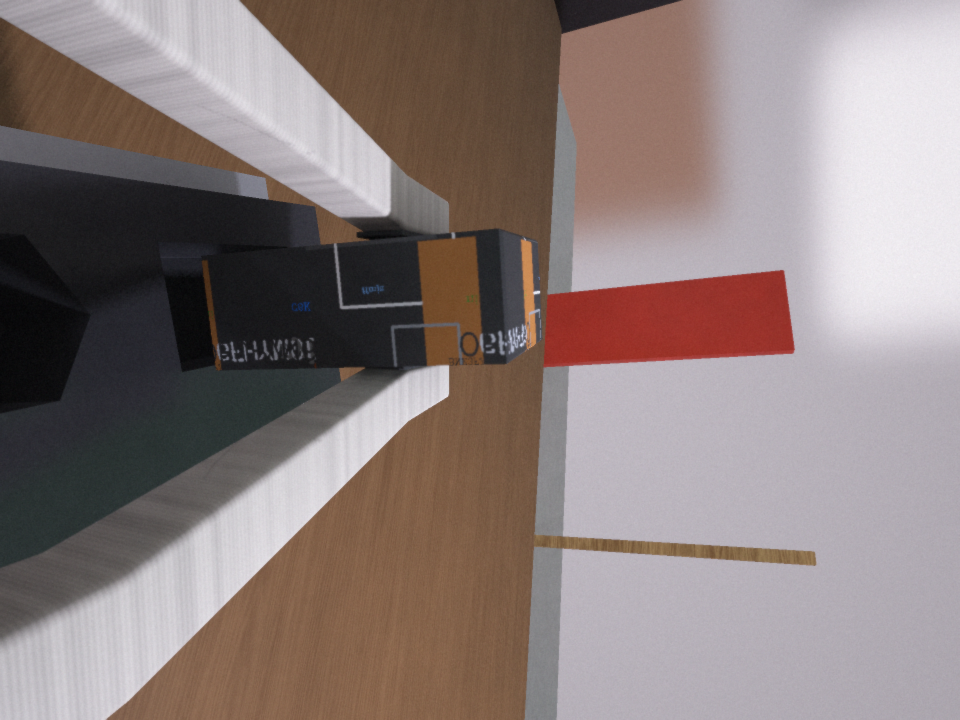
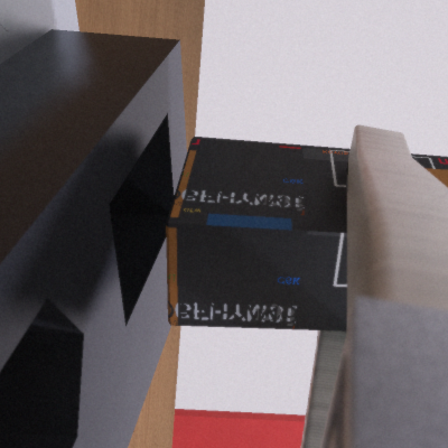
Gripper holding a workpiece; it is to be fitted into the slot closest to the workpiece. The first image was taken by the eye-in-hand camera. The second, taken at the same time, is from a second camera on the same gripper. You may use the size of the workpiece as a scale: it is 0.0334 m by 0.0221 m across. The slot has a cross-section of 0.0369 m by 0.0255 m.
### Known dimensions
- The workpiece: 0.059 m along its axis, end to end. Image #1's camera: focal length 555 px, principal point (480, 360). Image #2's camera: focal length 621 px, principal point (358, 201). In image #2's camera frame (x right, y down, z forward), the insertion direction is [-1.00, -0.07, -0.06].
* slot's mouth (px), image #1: (241, 301)
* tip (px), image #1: (262, 308)
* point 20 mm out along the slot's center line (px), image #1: (313, 292)
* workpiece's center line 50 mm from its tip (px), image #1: (479, 296)
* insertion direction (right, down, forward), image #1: [-0.93, 0.06, 0.37]
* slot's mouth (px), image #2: (148, 211)
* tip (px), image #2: (180, 223)
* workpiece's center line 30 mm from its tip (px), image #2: (333, 232)
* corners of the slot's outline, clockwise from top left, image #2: (167, 112), (175, 216), (125, 327), (108, 204)
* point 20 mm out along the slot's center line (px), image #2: (252, 218)
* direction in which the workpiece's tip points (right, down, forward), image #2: [-0.99, -0.07, -0.16]
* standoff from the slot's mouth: 0.006 m
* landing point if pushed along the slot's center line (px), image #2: (148, 221)
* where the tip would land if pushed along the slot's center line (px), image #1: (241, 311)
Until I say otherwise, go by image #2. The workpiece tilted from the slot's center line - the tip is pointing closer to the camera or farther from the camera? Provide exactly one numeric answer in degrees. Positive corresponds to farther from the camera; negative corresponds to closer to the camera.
-5.8
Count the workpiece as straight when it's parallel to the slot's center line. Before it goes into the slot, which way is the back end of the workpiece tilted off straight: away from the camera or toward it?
The back end is tilted 5.8° away from the camera.
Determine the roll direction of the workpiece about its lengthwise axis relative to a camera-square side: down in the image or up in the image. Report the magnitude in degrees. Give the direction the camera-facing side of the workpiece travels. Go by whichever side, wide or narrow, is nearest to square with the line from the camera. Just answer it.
down, 33.3°
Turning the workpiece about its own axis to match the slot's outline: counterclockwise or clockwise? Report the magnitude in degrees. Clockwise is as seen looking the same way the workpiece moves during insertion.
counterclockwise, 0.5°
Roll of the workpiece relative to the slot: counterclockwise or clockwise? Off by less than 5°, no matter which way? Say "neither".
neither
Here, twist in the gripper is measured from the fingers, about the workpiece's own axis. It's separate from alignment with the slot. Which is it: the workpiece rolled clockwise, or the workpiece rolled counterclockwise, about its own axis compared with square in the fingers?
counterclockwise
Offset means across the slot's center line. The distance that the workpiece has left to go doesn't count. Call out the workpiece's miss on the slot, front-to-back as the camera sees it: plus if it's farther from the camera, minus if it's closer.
+1 mm
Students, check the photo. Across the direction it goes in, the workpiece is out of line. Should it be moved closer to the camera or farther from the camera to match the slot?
Closer
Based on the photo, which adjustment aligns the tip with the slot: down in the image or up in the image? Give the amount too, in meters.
up, 0.002 m
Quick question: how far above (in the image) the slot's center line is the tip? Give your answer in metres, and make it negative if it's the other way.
-0.002
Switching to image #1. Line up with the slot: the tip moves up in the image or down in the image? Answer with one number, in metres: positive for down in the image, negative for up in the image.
-0.002
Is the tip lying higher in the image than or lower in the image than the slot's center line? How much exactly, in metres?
lower, 0.002 m
